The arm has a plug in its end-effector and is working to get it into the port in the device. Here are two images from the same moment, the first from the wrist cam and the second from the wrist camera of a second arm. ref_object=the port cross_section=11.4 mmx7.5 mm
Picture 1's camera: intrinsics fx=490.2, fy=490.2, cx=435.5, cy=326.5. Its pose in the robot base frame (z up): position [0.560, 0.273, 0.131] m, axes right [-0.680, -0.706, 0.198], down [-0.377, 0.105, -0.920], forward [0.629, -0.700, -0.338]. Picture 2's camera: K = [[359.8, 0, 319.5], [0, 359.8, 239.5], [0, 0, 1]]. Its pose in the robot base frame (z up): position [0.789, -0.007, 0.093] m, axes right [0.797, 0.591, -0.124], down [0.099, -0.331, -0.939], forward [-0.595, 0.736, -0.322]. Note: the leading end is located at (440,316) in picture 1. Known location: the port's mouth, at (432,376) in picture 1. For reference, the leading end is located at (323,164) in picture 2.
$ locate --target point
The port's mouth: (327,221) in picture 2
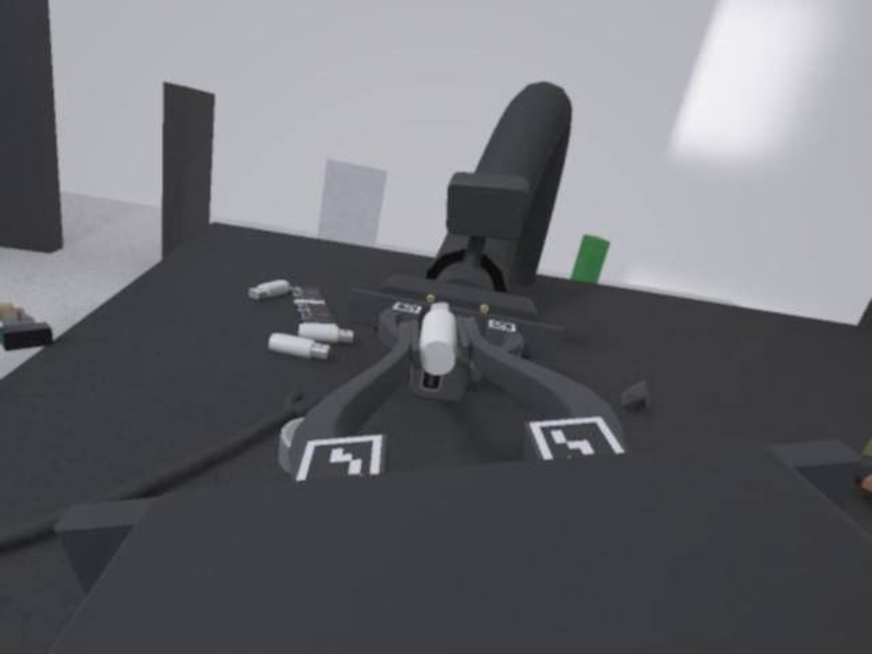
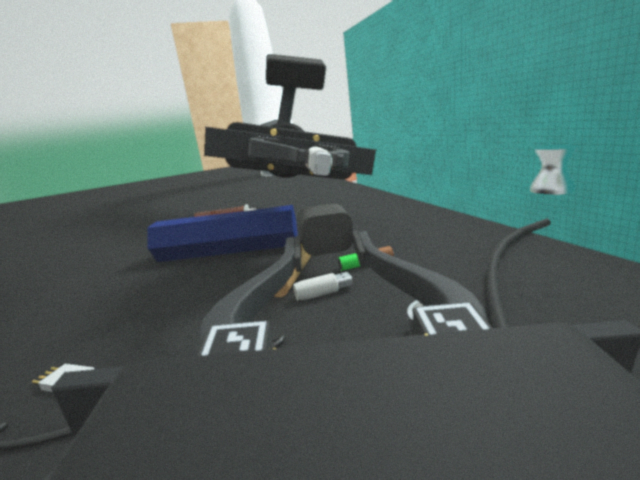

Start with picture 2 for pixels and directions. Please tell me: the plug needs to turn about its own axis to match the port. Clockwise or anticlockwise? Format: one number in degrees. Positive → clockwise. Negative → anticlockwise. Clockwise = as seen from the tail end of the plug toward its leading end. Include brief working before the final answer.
Across its leading end, its midline runs from (322,175) to (325,153)
Matched to the port, that would run from (324,175) to (322,153)
So it's rolled about 13° anticlockwise
Answer: +13
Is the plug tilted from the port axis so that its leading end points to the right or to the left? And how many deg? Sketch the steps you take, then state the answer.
Leading end at (323,164)
30 mm back along its center line: (316,159)
If it were straight, that would be at (312,155)
The difference has a component of 3.9 px to the right
At about 1.71 px/mm, that's 3.9 / 1.71 = 2.3 mm
Its tail end leans asin(2.3 / 30) = 4° that way, so its leading end points to the left
Answer: 4° left
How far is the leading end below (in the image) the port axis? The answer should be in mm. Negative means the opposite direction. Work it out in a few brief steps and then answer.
Leading end at (323,164), port at (327,221)
Gap along the axis ≈ 6.2 mm
Pushed straight in, it lands at (326,166)
Its miss has a component of 55.1 px toward the top of the picture
Scale that way ≈ 1.97 px/mm
Offset = 55.1 / 1.97 = 28.0 mm
Answer: -28.0
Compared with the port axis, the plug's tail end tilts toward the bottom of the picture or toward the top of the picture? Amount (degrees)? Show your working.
Leading end at (323,164)
30 mm back along its center line: (316,159)
If it were straight, that would be at (312,155)
The difference has a component of 4.1 px toward the bottom of the picture
At about 1.77 px/mm, that's 4.1 / 1.77 = 2.3 mm
Its tail end leans asin(2.3 / 30) = 4° that way, so its leading end points toward the top of the picture
Answer: 4° down
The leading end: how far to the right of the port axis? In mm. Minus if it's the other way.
-0.8
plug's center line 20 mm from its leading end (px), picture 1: (439,335)
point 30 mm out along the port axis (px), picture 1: (435,408)
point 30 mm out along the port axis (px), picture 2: (315,205)
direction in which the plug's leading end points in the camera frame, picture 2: [0.13, 0.29, -0.95]
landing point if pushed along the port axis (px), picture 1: (439,312)
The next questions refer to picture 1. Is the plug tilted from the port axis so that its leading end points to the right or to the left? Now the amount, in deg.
5° right
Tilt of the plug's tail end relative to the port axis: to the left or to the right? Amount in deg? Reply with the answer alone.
5° left
